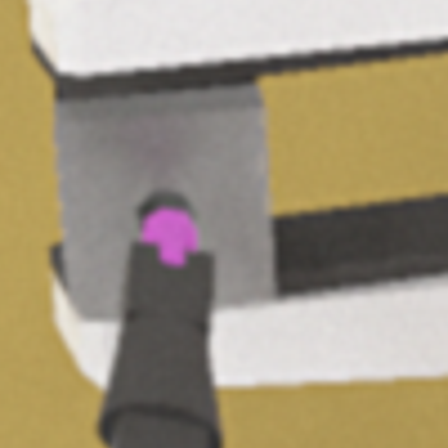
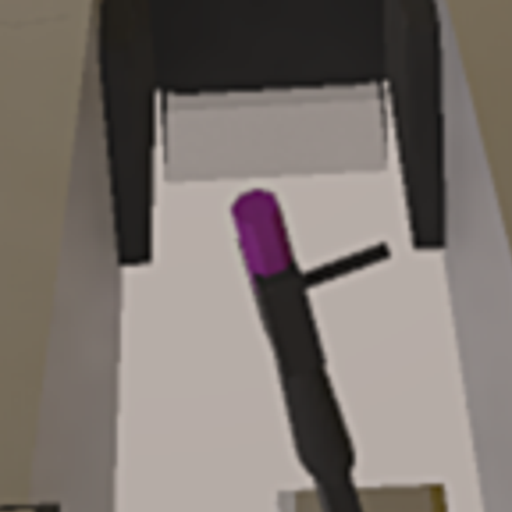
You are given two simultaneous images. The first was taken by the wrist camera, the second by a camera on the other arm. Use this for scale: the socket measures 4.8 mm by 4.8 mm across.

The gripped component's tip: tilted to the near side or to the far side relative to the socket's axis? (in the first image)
Near side
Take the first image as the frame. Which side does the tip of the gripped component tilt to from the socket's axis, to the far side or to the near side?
Near side
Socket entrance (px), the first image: (165, 217)
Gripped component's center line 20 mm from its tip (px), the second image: (297, 355)
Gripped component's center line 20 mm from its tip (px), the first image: (164, 349)
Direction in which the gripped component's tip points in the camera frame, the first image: [0.07, -0.55, 0.84]
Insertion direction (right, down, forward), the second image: [-0.08, -0.83, -0.55]
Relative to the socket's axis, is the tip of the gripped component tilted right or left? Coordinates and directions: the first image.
Right
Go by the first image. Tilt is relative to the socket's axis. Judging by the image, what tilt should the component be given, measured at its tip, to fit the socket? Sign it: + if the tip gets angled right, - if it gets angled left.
-4°
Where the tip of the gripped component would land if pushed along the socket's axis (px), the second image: (247, 108)
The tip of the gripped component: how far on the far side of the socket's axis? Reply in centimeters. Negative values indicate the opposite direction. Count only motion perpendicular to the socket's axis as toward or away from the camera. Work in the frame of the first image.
-0.21
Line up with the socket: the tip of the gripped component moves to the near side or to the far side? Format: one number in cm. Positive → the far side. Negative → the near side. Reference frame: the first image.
+0.21
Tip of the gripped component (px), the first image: (169, 232)
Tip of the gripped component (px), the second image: (254, 205)
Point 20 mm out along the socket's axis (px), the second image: (283, 280)
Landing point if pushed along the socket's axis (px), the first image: (164, 194)
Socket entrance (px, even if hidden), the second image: (272, 106)
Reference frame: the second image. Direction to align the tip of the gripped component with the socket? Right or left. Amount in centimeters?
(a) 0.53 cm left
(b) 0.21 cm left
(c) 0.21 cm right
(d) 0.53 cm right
c
